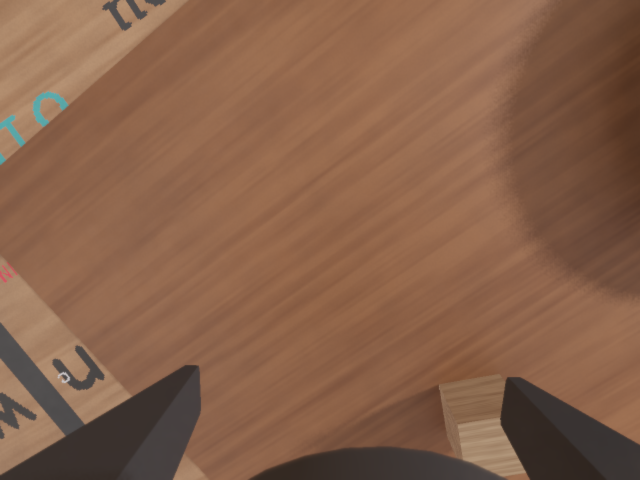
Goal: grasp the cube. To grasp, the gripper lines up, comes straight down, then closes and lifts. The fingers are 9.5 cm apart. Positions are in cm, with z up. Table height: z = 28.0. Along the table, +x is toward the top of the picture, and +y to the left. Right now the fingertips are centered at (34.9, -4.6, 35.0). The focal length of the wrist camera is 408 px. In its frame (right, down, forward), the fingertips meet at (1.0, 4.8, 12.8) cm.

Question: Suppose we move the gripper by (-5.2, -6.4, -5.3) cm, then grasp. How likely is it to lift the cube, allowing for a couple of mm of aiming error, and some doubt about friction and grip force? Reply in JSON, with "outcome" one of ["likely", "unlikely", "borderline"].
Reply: {"outcome": "likely"}

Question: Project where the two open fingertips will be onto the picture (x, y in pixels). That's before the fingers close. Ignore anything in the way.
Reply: (378, 423) and (583, 431)

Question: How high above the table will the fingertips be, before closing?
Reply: 1.7 cm

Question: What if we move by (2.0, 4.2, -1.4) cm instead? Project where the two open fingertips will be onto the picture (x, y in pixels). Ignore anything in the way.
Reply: (86, 309) and (365, 319)
